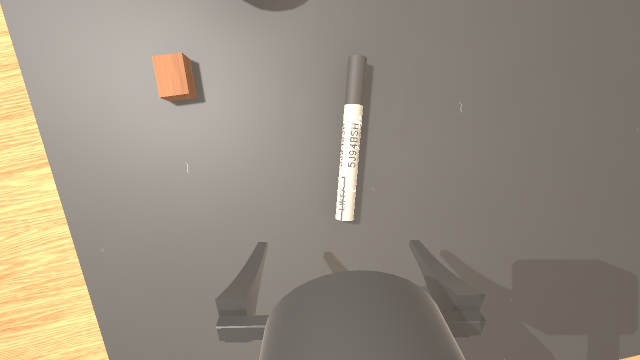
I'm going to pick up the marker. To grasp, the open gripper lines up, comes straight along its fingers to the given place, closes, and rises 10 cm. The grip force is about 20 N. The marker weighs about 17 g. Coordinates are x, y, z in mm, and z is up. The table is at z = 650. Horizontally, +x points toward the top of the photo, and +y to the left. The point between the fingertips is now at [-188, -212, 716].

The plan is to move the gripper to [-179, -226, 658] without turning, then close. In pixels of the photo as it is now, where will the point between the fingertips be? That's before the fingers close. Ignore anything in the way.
[348, 212]

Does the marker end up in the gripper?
Yes
